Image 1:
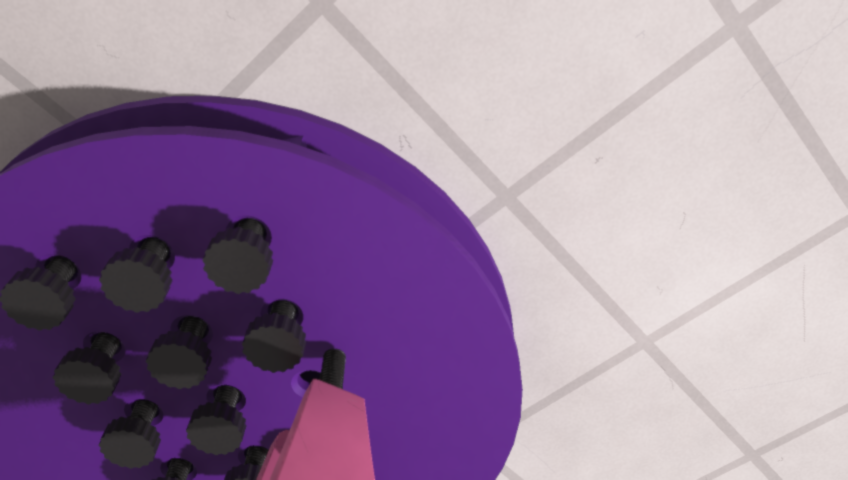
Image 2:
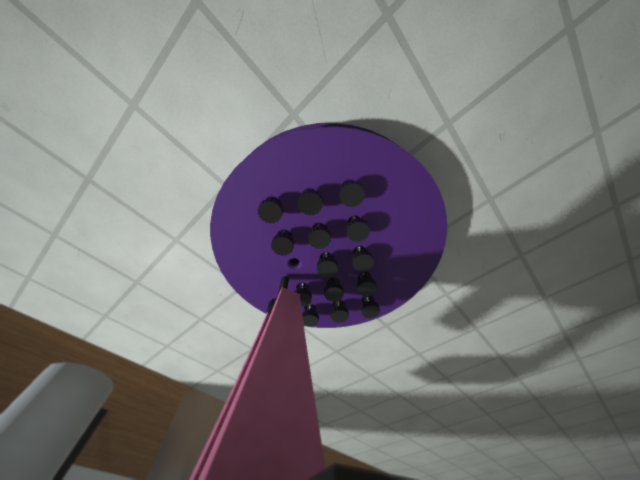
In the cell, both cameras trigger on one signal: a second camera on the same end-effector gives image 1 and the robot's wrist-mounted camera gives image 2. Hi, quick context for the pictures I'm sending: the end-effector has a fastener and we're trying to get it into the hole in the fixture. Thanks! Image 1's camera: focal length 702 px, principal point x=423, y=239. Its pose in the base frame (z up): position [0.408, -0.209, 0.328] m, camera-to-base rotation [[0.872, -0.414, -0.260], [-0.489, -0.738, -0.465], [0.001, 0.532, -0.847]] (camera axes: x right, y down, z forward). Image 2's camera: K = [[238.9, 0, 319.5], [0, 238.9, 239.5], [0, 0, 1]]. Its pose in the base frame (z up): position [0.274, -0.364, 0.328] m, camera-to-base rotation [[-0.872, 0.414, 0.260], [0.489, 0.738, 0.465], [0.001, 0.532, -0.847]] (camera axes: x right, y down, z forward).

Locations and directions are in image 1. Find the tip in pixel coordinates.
x=334, y=356

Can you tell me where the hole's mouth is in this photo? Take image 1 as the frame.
x=311, y=384

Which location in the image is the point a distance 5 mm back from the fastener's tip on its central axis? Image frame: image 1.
x=332, y=372

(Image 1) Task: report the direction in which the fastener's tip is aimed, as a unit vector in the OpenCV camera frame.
[-0.02, -0.55, 0.84]

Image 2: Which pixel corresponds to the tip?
x=285, y=278

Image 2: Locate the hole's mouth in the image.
x=294, y=263

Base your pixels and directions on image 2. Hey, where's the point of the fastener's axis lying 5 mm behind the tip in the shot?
x=284, y=284

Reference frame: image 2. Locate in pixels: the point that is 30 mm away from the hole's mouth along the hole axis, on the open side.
x=289, y=300

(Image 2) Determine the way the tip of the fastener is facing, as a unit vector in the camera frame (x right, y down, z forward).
[0.02, -0.51, 0.86]

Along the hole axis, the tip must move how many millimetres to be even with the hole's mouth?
2.1 mm

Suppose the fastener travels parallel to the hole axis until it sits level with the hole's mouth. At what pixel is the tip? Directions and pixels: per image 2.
x=285, y=276

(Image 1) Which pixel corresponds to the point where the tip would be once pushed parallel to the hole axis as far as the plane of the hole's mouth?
x=335, y=349

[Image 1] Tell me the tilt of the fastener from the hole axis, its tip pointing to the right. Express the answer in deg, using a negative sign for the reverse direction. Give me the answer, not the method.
-1

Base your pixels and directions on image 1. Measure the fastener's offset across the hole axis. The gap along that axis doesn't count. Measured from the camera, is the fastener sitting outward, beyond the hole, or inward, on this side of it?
Inward

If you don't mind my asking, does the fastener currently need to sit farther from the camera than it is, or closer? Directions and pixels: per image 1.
farther

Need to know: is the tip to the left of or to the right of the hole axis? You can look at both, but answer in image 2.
left

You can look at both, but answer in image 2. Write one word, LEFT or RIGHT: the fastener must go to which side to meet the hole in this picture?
RIGHT

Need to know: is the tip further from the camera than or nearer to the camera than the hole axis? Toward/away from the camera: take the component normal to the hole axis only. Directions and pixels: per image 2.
further

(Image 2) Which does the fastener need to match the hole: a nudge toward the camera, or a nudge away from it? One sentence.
It needs a nudge toward the camera.

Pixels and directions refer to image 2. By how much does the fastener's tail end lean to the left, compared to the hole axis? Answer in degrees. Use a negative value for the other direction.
1
